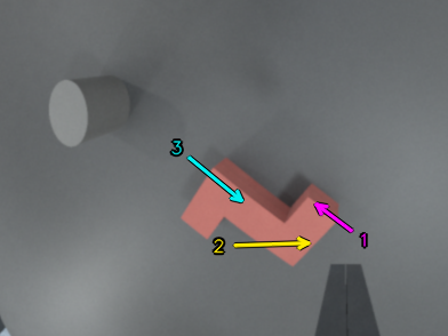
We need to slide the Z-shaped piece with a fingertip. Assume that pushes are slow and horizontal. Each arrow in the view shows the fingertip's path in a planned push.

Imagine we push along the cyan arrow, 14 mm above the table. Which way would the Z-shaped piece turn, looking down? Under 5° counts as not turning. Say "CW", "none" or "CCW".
none

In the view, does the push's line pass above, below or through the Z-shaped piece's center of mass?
Through it

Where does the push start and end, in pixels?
From (189, 157) to (241, 200)
